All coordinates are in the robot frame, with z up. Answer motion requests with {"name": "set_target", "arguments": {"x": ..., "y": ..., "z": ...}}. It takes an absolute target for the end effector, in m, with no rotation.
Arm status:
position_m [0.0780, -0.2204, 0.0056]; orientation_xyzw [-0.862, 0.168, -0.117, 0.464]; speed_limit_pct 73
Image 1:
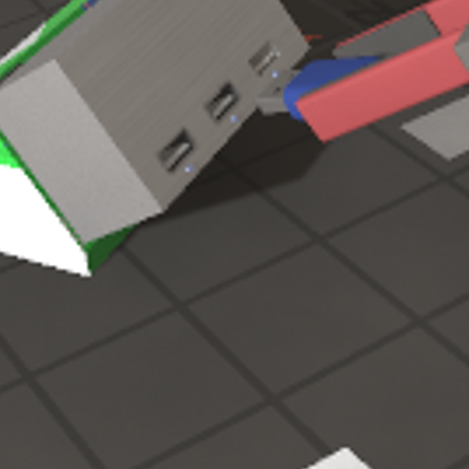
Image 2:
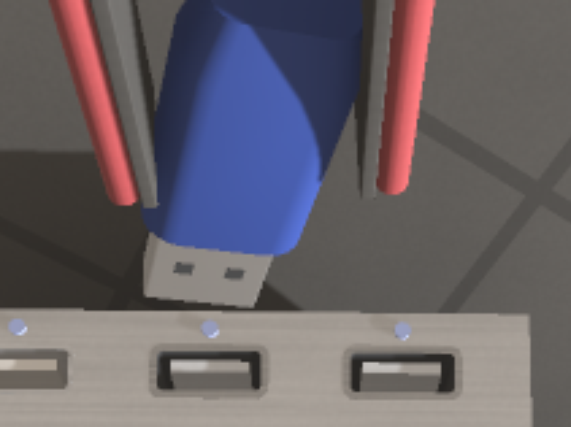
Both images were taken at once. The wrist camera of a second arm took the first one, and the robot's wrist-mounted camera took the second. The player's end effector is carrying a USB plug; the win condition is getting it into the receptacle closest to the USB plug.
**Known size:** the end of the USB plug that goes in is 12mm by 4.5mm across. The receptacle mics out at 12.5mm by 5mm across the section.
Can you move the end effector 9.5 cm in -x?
{"name": "set_target", "arguments": {"x": -0.0170, "y": -0.2204, "z": 0.0056}}
